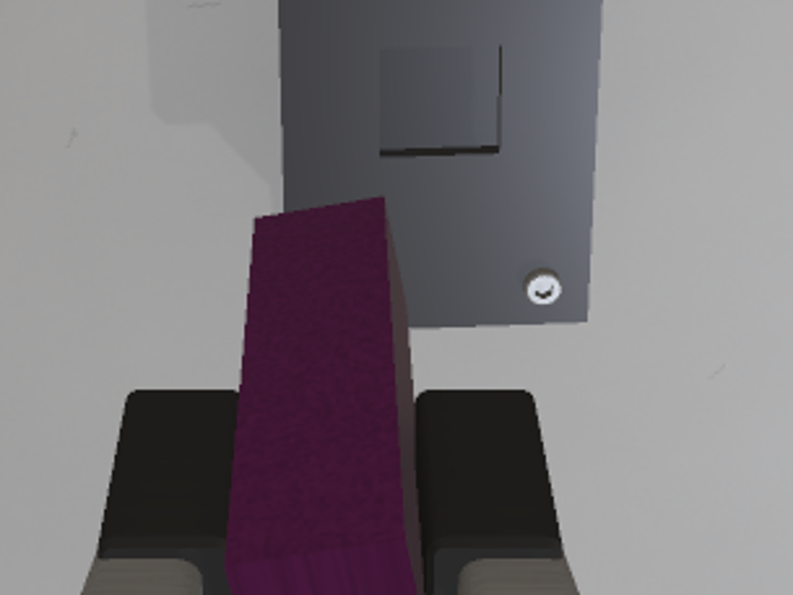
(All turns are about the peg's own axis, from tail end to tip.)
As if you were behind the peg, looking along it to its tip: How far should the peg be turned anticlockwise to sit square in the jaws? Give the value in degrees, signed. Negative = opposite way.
-11
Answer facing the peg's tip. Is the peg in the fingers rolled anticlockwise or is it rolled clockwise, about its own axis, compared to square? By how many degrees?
11 degrees clockwise
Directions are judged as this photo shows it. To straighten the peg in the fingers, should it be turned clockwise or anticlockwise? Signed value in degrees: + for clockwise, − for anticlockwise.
+11
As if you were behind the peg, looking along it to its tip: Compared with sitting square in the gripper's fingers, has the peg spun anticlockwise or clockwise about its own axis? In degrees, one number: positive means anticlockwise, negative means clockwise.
+11
